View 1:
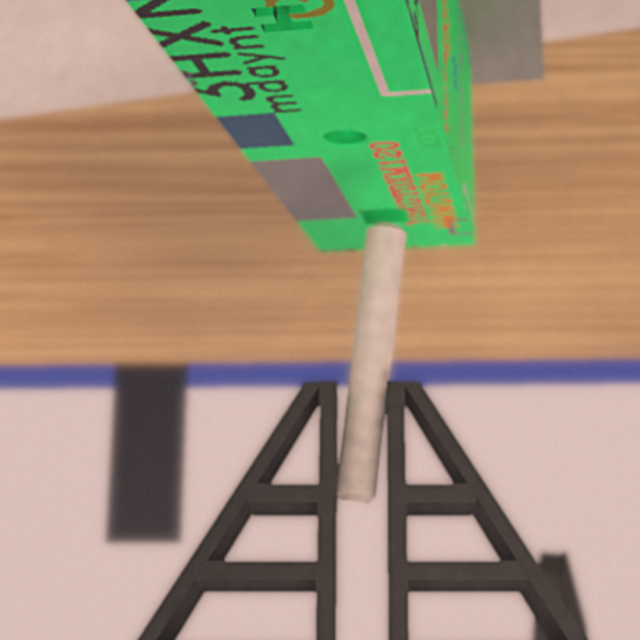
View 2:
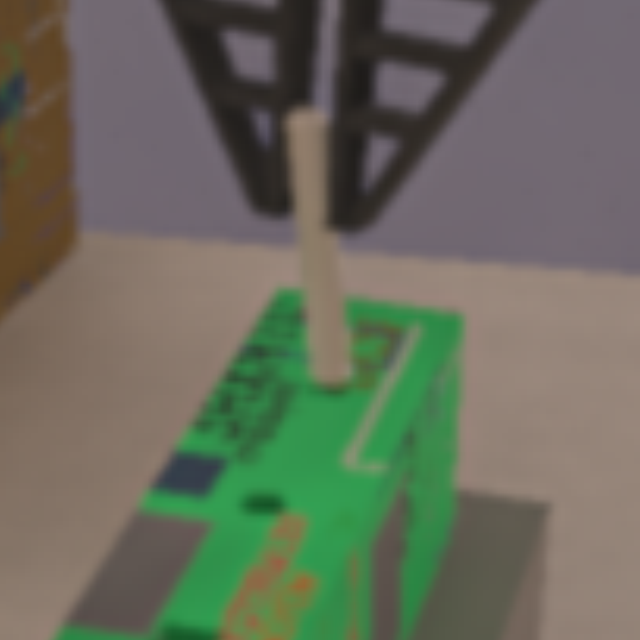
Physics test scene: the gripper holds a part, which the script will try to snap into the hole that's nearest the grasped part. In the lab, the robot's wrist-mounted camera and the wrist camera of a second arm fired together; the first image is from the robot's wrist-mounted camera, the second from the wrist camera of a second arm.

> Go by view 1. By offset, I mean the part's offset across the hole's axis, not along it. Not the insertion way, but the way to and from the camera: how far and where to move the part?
7 mm farther from the camera
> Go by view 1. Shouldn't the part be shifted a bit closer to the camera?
No
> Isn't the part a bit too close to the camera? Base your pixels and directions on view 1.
Yes
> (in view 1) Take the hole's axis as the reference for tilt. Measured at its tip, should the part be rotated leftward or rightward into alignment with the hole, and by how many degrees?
Leftward, 7°
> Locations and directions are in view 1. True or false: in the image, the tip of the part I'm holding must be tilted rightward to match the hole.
False
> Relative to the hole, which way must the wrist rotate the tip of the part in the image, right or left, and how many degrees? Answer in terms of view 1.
Left, 7 degrees
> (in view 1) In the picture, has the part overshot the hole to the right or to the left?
It has overshot to the right.
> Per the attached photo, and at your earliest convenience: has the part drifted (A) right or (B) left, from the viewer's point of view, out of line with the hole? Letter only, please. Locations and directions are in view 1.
A
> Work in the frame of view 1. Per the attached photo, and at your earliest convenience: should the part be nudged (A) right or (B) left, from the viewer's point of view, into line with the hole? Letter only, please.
B
